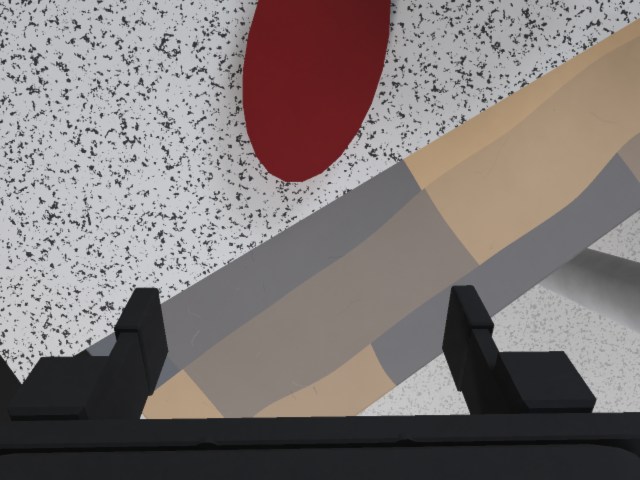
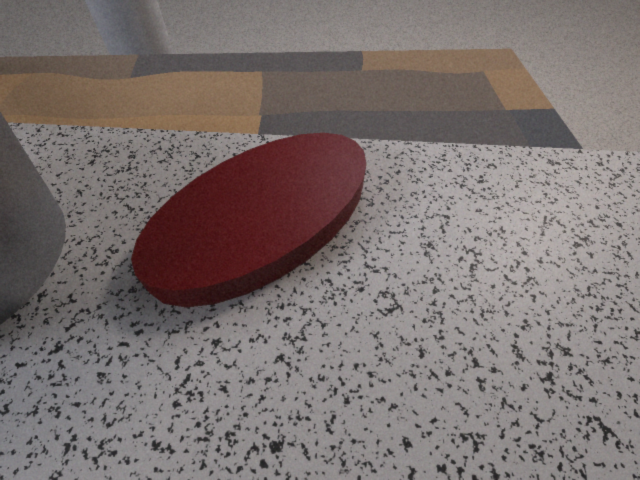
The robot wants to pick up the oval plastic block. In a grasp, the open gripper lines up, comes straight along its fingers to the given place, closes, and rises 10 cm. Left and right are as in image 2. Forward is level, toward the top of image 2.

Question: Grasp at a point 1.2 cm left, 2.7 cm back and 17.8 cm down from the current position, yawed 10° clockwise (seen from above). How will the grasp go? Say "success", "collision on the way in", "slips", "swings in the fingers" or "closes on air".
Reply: collision on the way in
